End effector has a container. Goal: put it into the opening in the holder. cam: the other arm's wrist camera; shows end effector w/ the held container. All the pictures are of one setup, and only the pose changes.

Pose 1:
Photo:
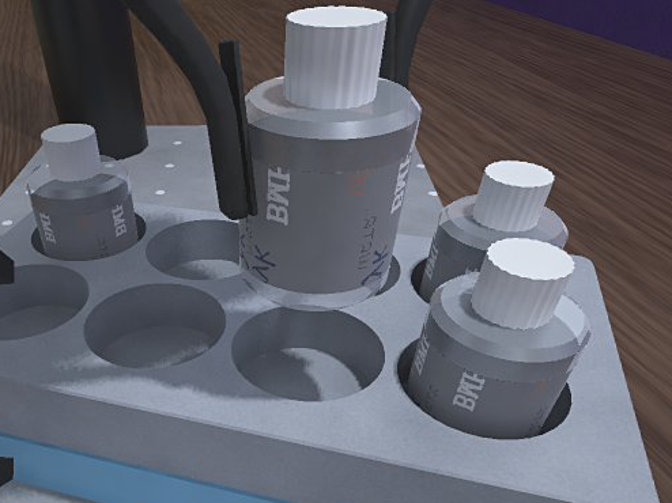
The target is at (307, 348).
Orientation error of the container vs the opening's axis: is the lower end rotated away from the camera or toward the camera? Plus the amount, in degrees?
0 deg
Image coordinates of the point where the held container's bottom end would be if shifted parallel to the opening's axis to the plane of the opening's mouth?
(304, 356)

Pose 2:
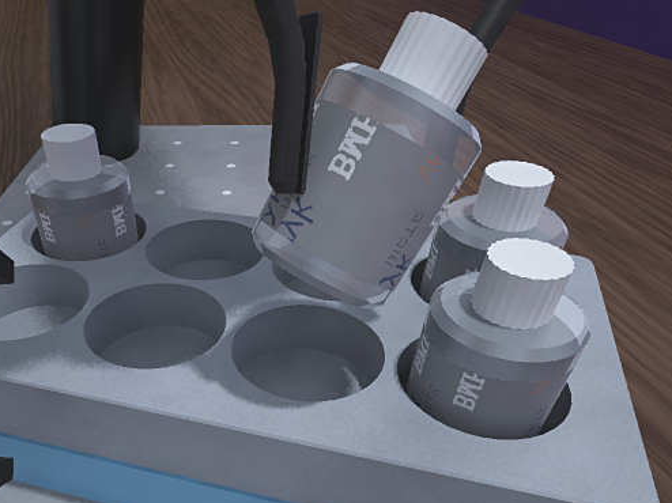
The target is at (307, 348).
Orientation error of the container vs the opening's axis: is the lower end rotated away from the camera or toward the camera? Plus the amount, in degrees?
Toward, 23 deg
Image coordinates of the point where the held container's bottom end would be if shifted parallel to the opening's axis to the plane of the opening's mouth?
(305, 366)

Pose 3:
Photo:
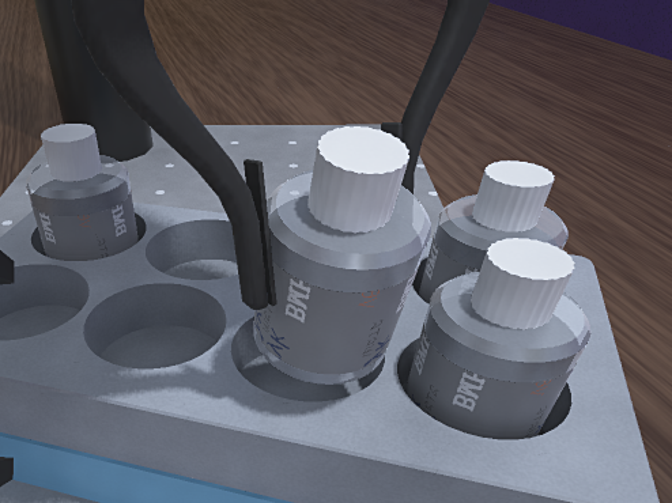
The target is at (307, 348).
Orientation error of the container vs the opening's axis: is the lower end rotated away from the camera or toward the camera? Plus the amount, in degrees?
Away, 8 deg
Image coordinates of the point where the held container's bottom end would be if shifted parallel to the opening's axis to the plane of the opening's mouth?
(316, 357)

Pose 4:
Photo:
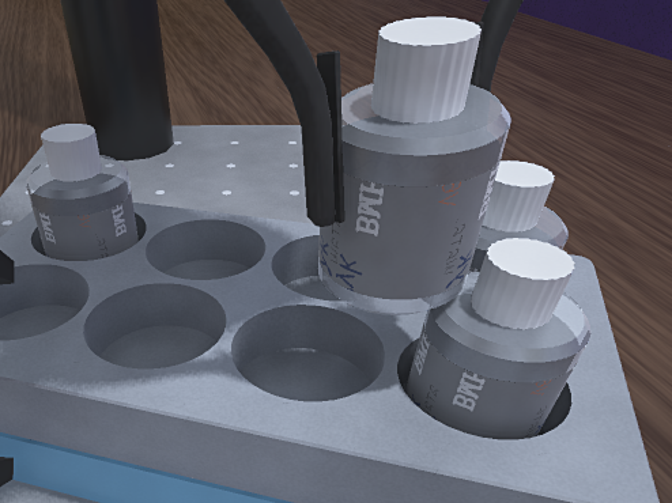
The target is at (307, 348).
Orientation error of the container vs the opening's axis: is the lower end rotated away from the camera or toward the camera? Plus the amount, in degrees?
Away, 3 deg
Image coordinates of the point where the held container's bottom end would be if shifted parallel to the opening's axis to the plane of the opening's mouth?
(374, 349)

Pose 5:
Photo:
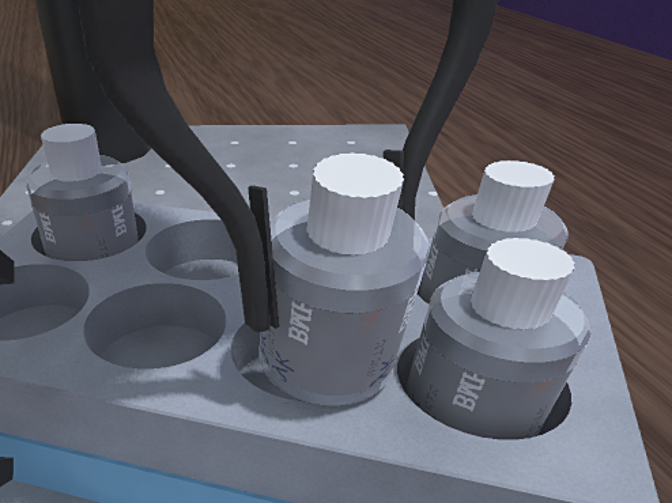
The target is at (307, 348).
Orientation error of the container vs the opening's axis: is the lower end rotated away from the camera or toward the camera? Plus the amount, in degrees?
Away, 5 deg
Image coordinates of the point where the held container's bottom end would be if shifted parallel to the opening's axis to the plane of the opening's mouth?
(323, 365)

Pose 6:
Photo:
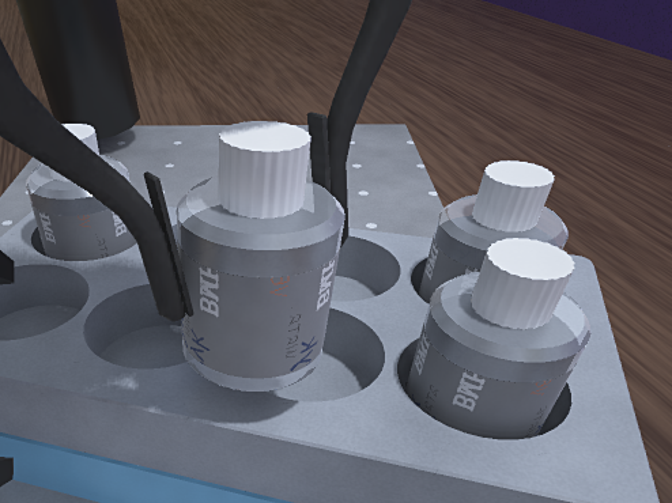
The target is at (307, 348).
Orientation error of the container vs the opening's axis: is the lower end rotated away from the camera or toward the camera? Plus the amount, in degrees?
Toward, 2 deg
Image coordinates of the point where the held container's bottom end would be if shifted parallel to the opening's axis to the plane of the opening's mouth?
(251, 375)

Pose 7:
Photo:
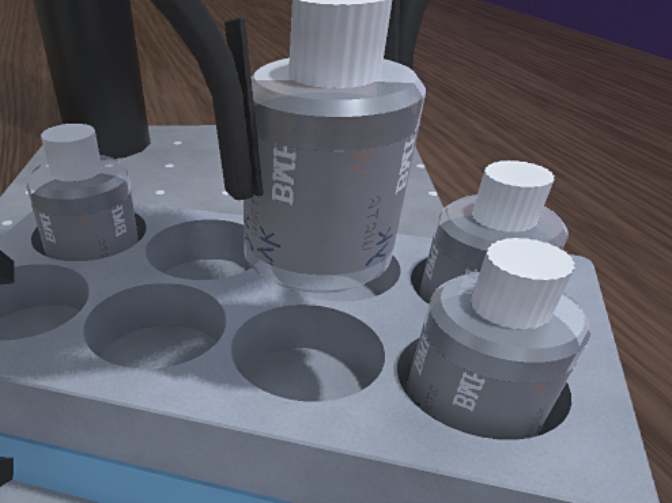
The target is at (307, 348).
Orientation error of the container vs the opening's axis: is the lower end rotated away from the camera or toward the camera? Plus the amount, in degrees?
0 deg
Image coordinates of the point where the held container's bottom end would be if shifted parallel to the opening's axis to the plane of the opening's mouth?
(307, 348)

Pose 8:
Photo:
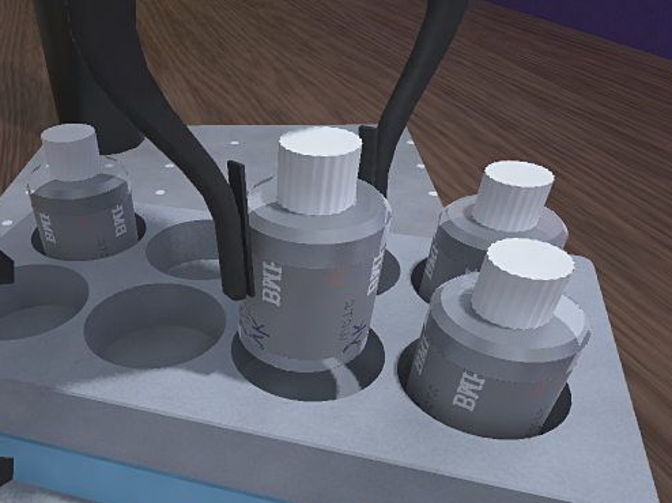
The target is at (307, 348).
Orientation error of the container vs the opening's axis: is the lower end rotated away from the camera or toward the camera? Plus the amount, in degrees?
0 deg
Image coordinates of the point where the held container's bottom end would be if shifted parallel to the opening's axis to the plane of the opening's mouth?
(301, 344)
